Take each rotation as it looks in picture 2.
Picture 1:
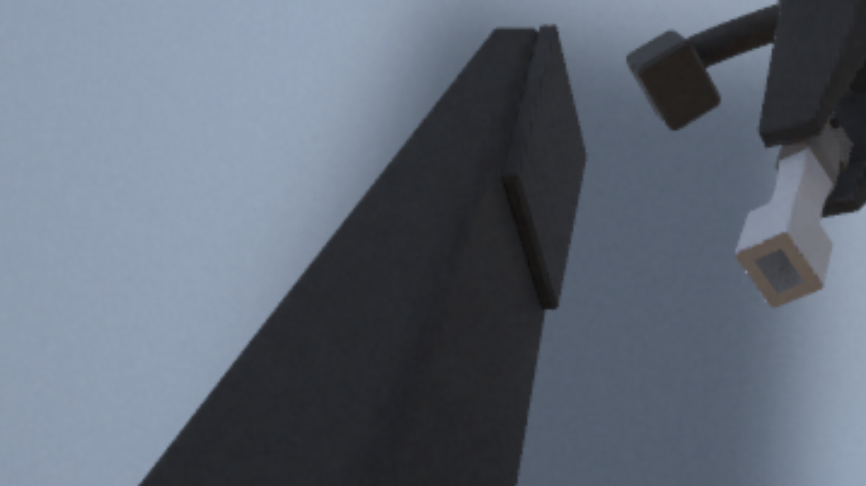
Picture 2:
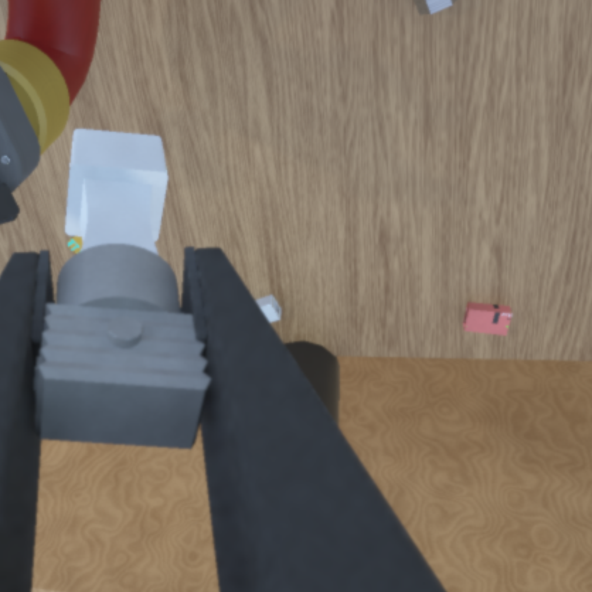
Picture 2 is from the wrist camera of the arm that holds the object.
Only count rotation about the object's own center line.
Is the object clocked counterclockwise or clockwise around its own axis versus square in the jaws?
Clockwise
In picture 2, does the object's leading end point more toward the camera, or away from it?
Away
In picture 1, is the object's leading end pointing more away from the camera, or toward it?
Toward
